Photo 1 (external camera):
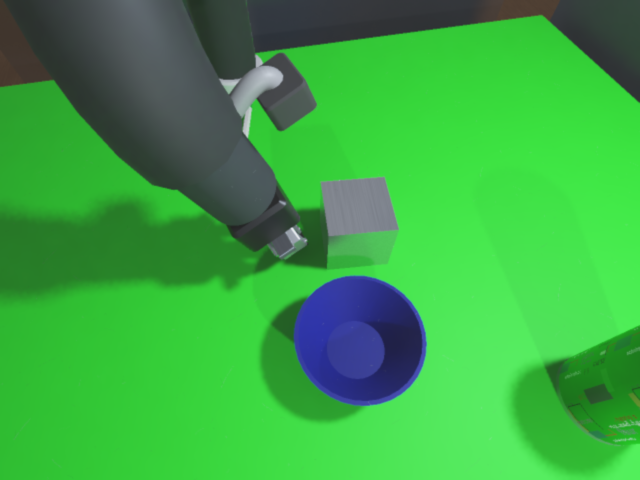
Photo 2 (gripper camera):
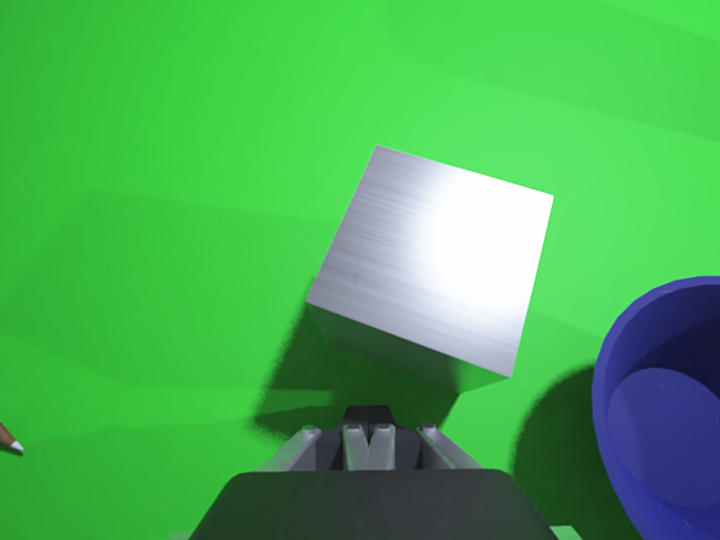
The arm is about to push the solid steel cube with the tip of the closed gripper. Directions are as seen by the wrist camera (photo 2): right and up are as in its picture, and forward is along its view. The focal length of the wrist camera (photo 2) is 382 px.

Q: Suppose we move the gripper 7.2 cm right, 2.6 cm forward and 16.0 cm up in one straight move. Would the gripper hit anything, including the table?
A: Yes.
